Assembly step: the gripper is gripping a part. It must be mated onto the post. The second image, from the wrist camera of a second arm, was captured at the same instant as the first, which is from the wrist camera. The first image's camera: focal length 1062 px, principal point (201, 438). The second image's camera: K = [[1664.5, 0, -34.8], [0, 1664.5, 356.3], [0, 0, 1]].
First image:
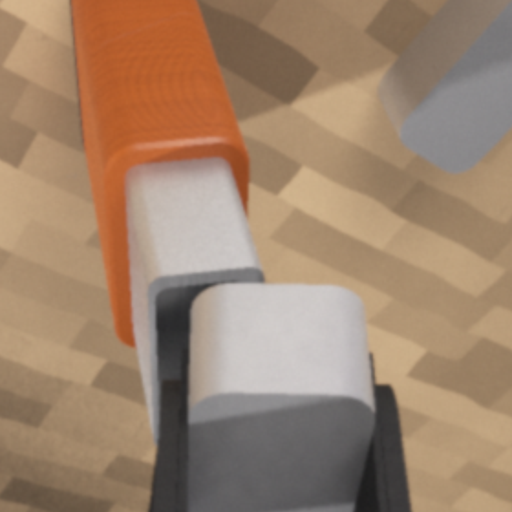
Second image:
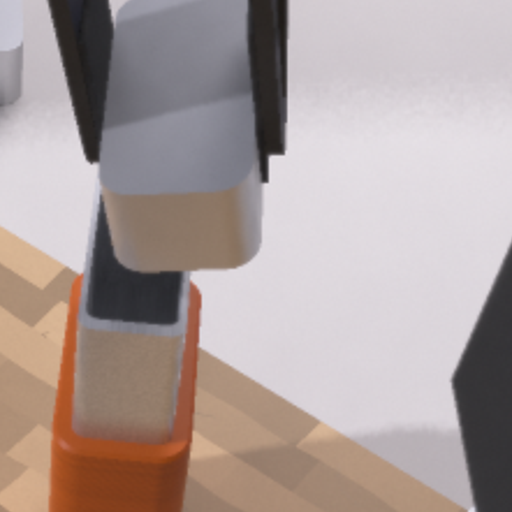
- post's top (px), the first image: (205, 365)
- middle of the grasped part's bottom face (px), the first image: (269, 388)
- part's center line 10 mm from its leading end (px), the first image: (271, 451)
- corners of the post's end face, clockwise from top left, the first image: (146, 277), (265, 265), (254, 438), (154, 451)
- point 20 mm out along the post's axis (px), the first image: (231, 475)
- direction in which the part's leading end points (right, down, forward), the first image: [0.02, -0.81, 0.58]
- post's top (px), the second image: (139, 248)
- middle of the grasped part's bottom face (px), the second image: (192, 167)
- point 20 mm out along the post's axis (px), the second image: (149, 145)
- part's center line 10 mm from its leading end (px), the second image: (185, 118)
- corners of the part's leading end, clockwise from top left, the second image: (132, 76), (267, 68), (260, 270), (111, 274)
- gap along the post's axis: 11 mm
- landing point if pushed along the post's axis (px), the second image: (185, 223)
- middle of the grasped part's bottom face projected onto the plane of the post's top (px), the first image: (252, 329)
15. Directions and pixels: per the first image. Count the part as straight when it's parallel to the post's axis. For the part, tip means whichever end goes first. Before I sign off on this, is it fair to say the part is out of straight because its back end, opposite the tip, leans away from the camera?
Yes
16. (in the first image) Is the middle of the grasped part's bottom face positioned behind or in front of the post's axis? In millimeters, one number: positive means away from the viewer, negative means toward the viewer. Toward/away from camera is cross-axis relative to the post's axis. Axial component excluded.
-5
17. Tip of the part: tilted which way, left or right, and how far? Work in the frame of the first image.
11° to the right
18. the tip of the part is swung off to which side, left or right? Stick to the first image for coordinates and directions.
right
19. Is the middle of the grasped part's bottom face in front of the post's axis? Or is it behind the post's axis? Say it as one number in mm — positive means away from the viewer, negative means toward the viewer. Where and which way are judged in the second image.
6
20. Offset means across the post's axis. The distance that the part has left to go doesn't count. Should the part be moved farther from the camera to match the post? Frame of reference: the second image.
No
